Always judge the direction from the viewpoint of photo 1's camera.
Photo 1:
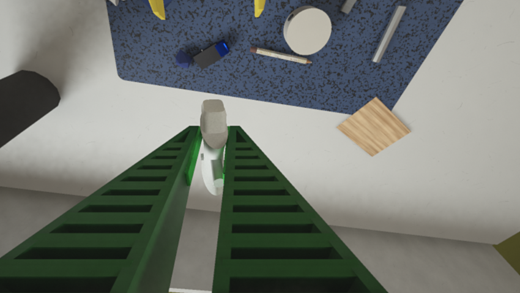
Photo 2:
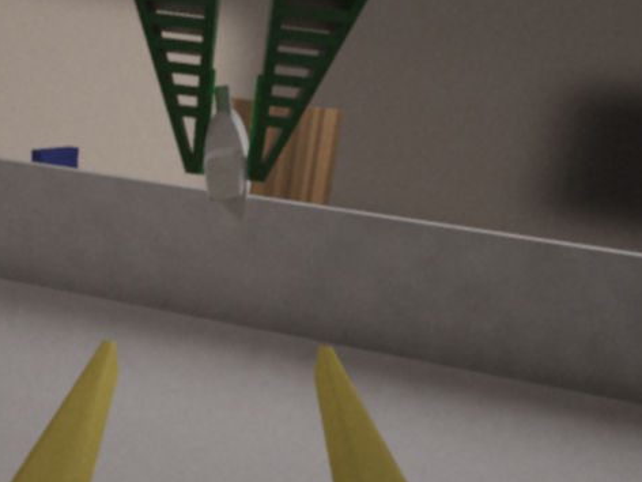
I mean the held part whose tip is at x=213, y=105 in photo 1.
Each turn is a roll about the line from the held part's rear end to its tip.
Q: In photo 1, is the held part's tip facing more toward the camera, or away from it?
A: Toward
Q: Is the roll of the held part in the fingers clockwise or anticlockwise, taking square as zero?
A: Anticlockwise
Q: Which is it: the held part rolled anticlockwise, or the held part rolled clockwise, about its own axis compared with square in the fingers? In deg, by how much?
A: Anticlockwise, 12 degrees
